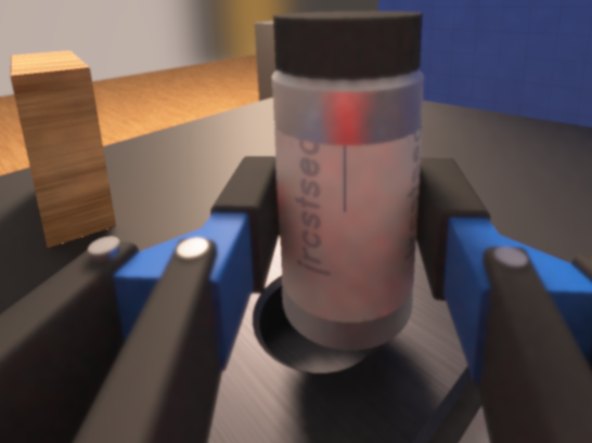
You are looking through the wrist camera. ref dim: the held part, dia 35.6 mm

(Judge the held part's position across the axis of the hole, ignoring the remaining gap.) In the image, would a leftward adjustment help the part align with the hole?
Yes

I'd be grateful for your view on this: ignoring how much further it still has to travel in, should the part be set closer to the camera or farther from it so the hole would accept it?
farther

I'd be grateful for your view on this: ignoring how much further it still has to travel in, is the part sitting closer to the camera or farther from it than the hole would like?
closer
